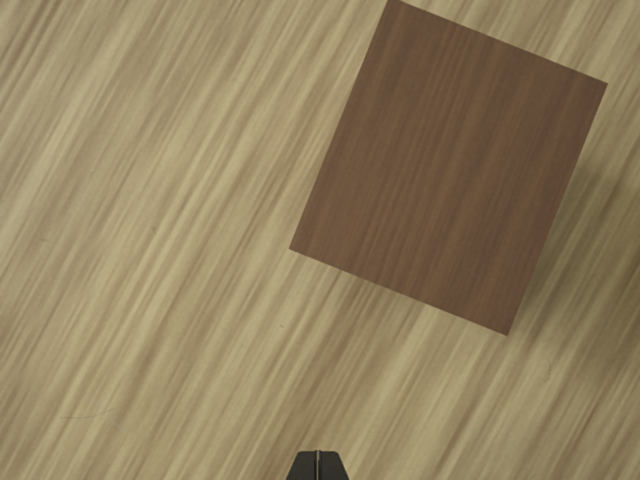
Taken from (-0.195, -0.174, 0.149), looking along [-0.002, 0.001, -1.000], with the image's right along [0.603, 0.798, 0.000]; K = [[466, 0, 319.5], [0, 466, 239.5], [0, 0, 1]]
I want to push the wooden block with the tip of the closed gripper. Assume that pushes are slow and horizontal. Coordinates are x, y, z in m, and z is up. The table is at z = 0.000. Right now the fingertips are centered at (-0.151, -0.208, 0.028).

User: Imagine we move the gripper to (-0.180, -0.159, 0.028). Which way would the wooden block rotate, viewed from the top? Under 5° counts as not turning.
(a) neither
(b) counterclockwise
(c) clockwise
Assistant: a

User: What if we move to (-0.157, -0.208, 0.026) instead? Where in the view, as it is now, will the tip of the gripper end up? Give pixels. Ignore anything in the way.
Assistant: (304, 433)
